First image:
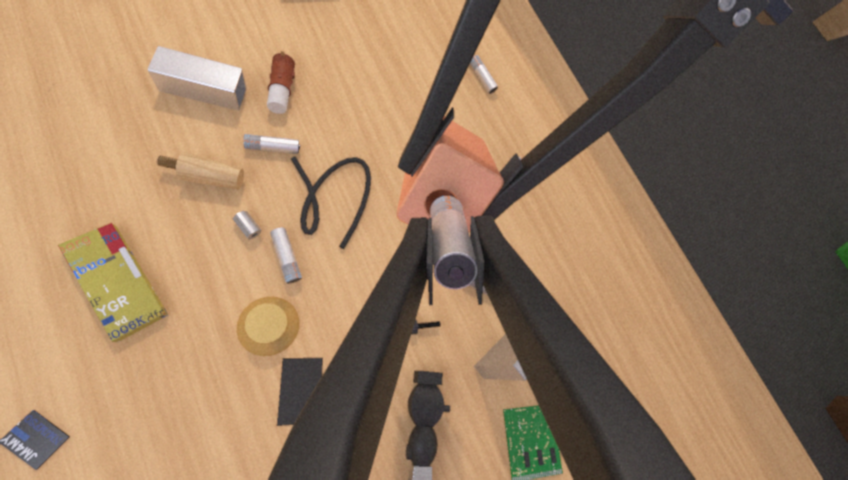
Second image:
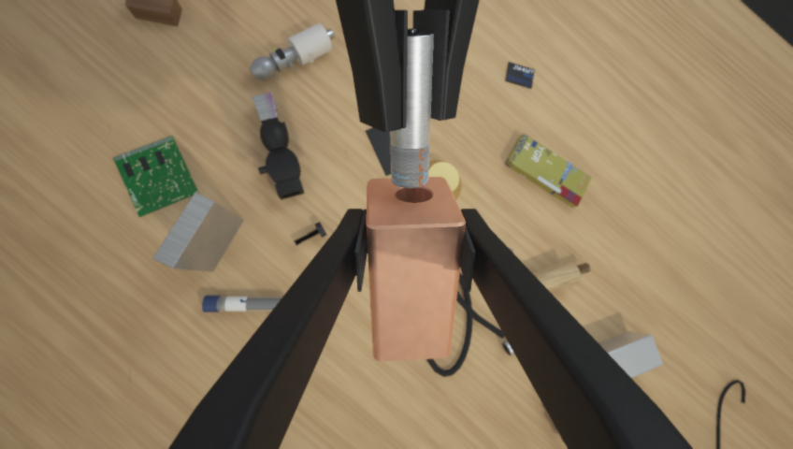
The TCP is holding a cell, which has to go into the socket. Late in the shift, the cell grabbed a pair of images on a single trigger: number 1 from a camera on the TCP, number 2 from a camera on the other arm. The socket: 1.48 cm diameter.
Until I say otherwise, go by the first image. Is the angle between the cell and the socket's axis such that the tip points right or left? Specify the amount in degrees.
left, 2 degrees

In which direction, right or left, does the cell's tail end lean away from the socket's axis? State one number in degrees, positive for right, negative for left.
2

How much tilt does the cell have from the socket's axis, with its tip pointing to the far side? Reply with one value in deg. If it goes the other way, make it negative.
1

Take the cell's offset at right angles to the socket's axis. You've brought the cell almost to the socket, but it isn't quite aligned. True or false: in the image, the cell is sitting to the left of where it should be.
False

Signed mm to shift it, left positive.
2 mm
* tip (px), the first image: [446, 210]
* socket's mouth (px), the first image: [441, 205]
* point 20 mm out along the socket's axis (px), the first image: [442, 224]
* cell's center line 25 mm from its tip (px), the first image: [450, 236]
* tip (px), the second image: [409, 180]
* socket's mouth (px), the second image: [413, 193]
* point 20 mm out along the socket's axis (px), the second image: [415, 144]
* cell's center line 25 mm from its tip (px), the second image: [410, 115]
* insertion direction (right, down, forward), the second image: [0.00, 0.86, 0.52]
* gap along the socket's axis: 6 mm
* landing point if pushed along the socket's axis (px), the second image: [409, 194]
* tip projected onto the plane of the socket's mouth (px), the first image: [446, 205]

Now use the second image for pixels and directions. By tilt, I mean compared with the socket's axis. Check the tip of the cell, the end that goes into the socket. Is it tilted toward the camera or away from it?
Away from it

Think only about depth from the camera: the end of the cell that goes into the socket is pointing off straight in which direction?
Away from the camera
